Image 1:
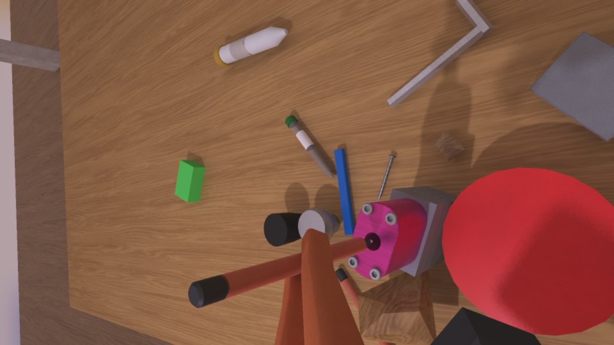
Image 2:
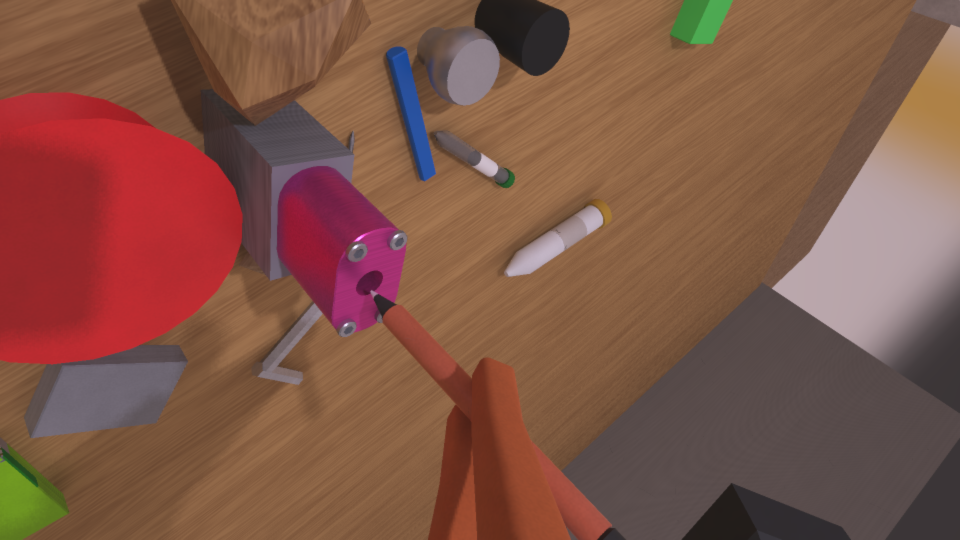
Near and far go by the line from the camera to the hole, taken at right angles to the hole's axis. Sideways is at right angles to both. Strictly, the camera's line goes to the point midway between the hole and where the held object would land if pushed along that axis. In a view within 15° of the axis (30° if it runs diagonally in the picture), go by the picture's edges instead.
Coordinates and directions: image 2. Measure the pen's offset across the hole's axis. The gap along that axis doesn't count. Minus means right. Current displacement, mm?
1.4 mm
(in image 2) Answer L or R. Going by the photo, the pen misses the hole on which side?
L
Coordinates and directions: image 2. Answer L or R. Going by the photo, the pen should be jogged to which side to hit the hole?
R
